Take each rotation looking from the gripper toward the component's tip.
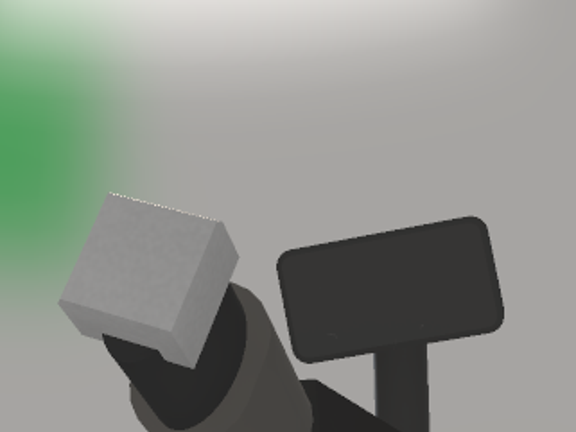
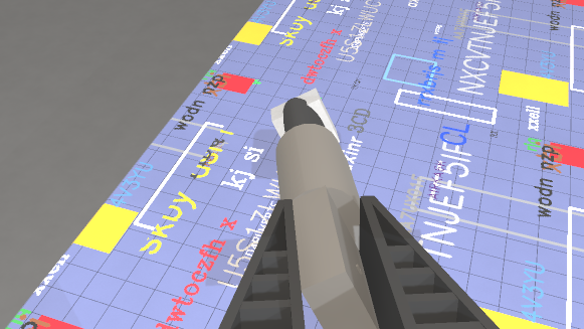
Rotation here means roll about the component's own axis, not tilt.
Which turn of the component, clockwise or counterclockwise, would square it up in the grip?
Clockwise
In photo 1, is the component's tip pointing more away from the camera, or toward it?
Toward
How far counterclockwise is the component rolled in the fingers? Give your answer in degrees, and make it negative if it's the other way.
24
